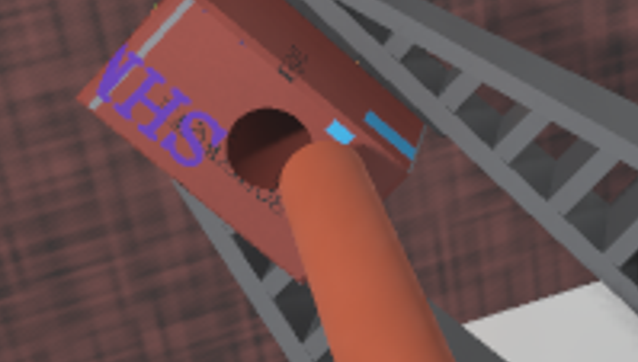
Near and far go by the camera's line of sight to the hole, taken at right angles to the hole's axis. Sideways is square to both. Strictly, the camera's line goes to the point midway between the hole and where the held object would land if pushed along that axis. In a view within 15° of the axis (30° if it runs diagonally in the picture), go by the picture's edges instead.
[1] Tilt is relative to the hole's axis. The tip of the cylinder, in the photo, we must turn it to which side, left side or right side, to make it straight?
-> right

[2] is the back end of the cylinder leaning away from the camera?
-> no

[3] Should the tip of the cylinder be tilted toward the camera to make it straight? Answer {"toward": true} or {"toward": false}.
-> {"toward": true}

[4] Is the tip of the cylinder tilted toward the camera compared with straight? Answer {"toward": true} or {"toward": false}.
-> {"toward": false}

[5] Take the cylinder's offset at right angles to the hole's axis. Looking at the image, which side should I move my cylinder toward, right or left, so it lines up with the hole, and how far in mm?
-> Left, 7.0 mm
